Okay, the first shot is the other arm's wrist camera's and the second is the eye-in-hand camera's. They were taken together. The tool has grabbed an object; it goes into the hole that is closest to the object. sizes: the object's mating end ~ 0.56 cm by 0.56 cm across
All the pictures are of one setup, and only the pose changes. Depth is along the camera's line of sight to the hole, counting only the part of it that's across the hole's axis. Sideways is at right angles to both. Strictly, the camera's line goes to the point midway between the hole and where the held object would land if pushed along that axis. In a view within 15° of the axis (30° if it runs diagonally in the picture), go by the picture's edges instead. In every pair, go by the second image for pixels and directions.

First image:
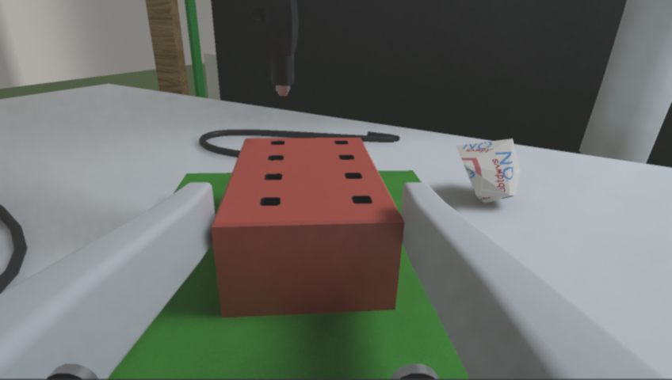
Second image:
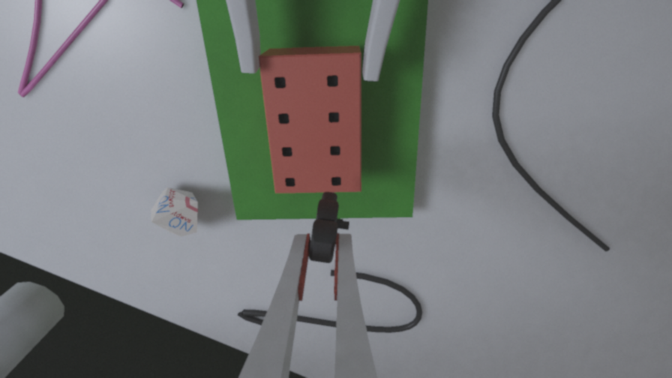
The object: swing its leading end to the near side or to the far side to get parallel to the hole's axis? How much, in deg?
Near side, 5 degrees
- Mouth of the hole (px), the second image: (336, 181)

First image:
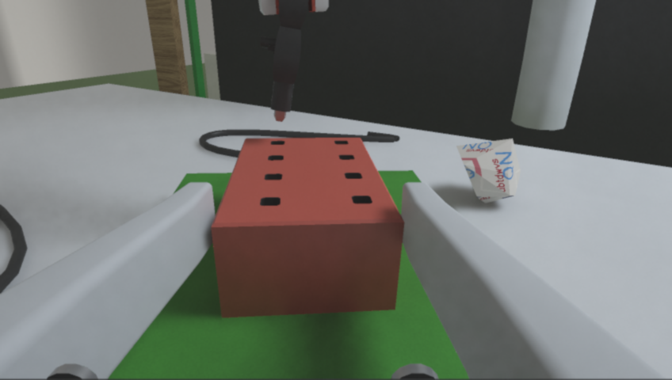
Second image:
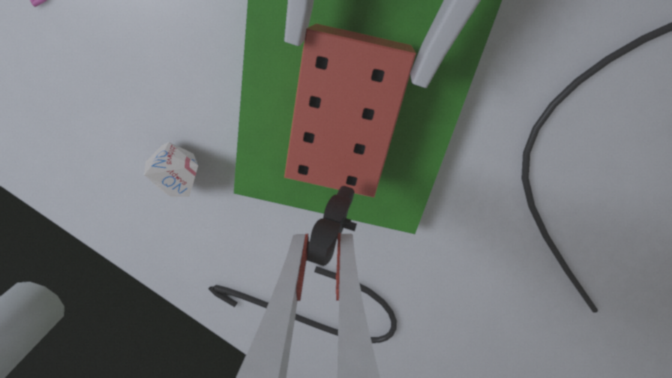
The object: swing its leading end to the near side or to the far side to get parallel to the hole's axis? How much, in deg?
Far side, 2 degrees
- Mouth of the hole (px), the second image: (351, 180)

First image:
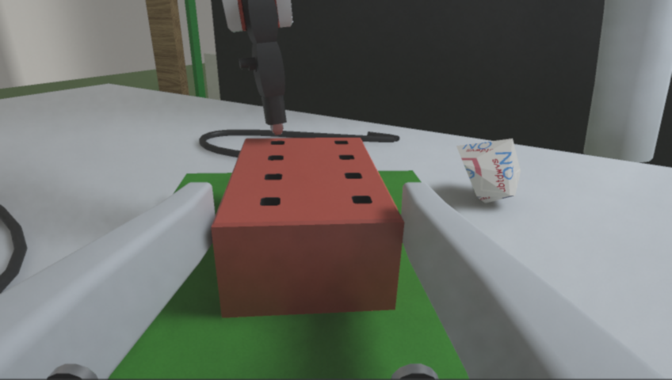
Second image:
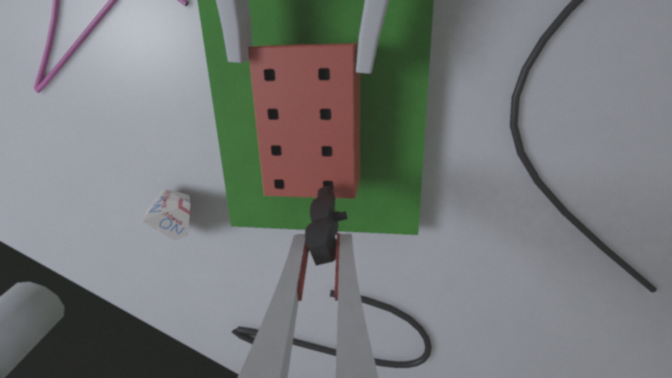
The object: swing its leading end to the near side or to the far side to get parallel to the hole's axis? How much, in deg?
Far side, 2 degrees
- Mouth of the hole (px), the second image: (328, 185)

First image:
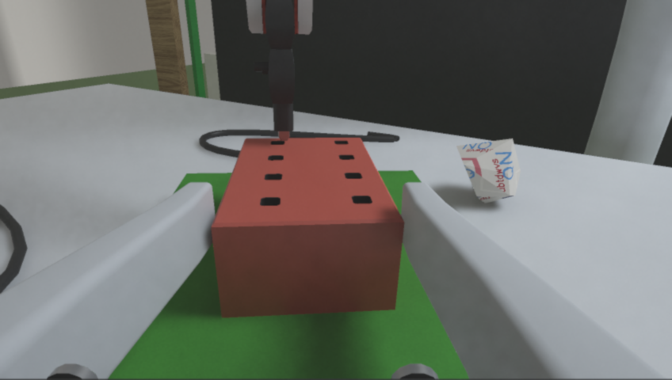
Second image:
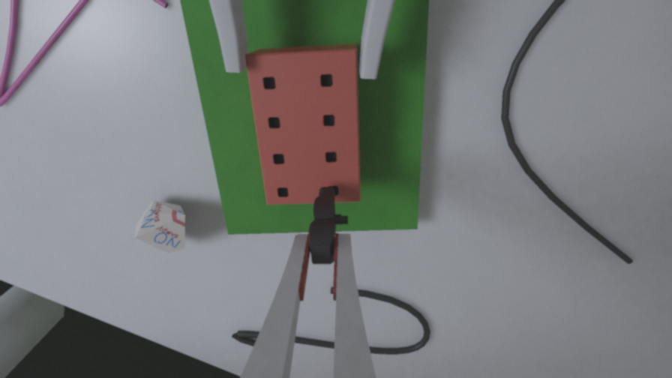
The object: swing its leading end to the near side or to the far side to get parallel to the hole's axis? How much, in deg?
Far side, 2 degrees
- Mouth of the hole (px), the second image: (333, 190)
